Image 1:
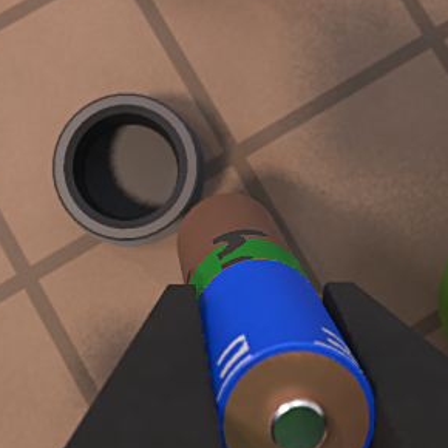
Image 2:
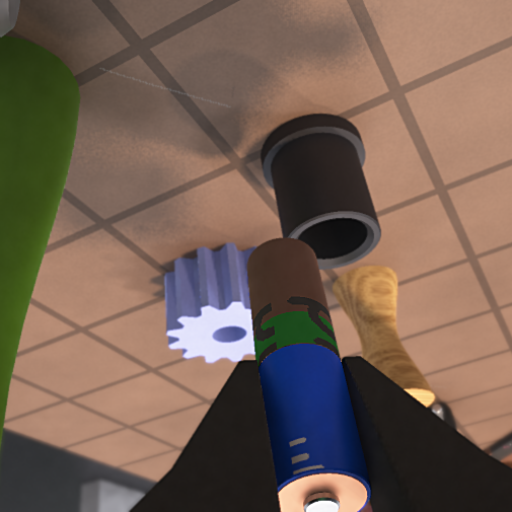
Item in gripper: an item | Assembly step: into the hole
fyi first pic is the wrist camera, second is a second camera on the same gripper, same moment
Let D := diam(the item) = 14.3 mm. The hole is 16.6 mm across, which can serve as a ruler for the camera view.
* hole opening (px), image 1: [125, 166]
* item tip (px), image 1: [227, 242]
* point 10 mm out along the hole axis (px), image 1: [122, 163]
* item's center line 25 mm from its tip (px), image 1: [254, 311]
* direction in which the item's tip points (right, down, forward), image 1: [-0.07, -0.11, 0.99]
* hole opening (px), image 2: [333, 243]
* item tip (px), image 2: [281, 264]
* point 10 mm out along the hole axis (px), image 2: [342, 279]
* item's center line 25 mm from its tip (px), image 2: [297, 359]
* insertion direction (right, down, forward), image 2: [-0.11, -0.77, 0.63]
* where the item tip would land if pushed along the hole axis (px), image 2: [273, 217]
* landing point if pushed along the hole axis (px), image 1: [222, 239]
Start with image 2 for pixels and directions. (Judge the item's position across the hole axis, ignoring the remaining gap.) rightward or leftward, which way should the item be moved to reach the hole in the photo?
rightward
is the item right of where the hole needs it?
no
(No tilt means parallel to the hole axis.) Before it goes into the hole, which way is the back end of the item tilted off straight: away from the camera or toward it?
The back end is tilted 16.0° toward the camera.
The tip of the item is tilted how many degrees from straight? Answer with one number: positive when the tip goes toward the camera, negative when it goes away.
-16.0°
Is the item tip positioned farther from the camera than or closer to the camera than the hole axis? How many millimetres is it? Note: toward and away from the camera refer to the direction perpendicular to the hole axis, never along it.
14 mm closer
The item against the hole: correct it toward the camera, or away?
away
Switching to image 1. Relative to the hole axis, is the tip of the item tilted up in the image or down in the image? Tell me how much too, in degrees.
15.6° up
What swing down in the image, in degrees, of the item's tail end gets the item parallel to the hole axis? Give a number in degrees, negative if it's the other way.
-15.6
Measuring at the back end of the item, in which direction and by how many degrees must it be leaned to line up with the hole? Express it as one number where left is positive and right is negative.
+3.1°
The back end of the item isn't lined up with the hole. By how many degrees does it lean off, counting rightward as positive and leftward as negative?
+3.1°
